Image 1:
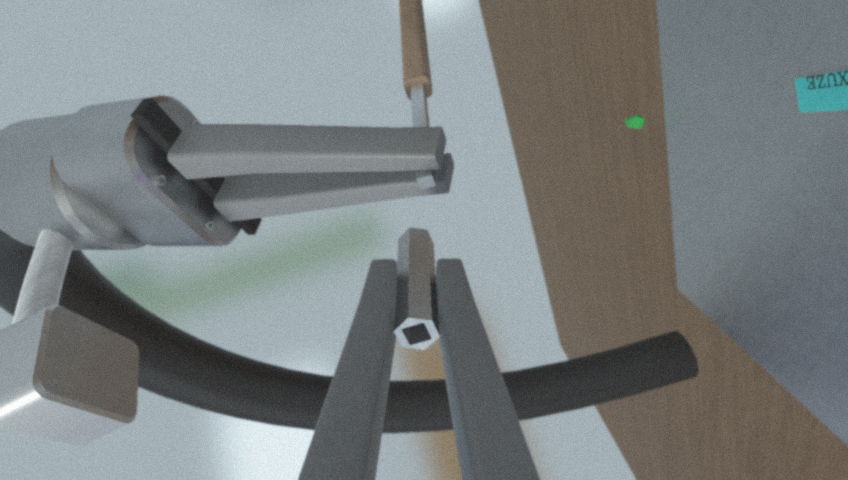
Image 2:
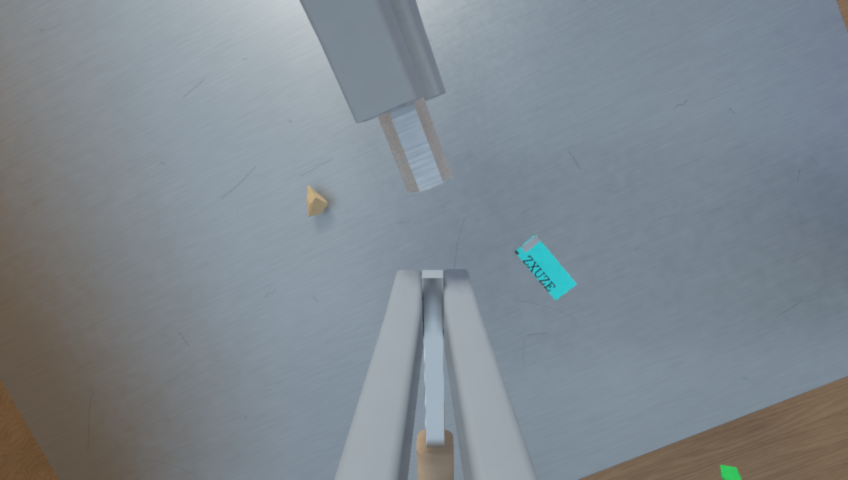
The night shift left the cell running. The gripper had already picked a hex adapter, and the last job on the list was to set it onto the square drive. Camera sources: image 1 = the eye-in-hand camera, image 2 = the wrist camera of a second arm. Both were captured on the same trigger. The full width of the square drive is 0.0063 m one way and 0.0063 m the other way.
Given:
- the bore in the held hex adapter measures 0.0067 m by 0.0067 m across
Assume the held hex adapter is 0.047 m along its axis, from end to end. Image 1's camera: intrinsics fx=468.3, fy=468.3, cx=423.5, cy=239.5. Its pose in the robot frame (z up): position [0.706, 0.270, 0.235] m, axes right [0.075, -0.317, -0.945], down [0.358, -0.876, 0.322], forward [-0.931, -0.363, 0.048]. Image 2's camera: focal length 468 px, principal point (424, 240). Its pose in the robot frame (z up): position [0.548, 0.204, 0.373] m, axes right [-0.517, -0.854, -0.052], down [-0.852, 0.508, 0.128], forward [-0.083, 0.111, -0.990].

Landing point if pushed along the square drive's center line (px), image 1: (412, 185)
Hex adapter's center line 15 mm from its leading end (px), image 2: (410, 132)
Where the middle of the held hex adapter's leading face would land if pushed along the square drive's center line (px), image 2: (432, 280)
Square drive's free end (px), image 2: (432, 273)
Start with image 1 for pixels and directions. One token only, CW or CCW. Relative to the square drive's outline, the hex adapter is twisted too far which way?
CCW
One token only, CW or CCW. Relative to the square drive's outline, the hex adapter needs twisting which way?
CW
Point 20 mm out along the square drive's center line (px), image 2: (431, 208)
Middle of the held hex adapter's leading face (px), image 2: (430, 185)
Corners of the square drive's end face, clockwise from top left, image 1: (416, 178), (431, 174), (435, 185), (420, 189)
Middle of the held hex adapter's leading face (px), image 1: (416, 241)
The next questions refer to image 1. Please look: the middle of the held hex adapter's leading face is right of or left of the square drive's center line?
Left
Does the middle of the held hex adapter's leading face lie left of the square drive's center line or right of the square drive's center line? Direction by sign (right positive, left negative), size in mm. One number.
-5
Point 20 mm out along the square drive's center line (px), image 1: (429, 221)
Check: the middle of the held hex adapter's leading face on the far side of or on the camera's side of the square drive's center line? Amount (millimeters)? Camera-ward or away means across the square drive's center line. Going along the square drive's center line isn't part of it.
1 mm to the far side
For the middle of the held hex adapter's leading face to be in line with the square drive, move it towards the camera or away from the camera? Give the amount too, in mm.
1 mm towards
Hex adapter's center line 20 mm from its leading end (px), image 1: (416, 274)
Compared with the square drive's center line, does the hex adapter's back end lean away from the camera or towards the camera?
Towards
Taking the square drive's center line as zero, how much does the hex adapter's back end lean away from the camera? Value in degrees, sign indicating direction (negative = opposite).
-20
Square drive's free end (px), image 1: (426, 182)
